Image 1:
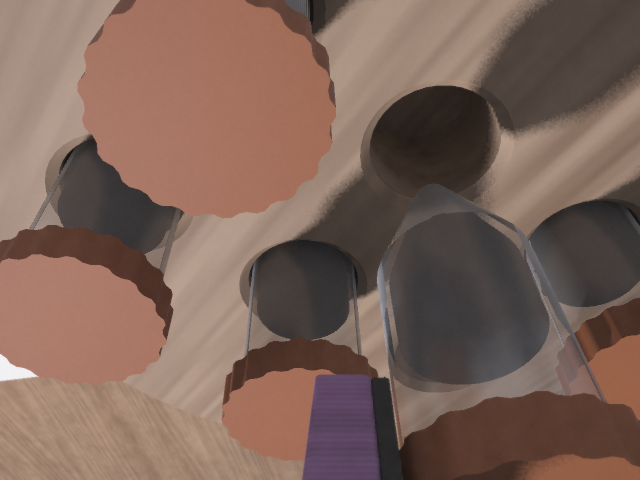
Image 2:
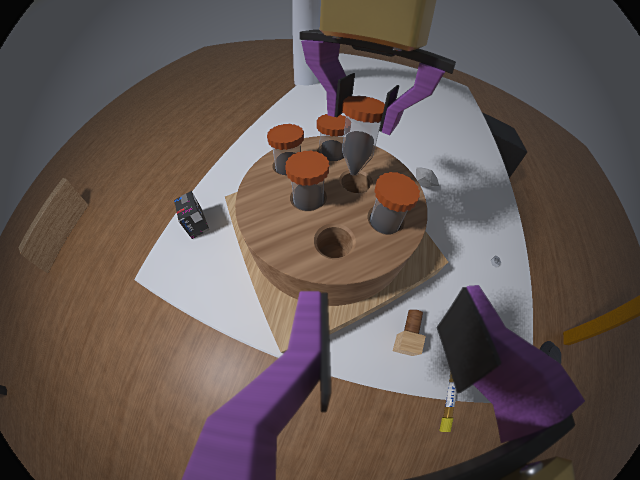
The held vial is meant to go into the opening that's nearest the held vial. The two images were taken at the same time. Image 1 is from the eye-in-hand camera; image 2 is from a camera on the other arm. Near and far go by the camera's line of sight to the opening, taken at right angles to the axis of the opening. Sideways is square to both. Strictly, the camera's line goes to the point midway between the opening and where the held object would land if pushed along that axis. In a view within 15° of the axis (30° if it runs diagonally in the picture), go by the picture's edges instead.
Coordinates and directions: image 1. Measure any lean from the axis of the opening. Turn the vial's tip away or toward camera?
toward
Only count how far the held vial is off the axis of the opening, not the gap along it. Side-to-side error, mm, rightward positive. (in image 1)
-3.3 mm
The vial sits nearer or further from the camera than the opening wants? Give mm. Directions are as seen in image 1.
Further, 2.5 mm.
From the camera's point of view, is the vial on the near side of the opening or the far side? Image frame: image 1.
The far side.
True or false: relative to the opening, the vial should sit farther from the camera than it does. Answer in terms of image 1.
False
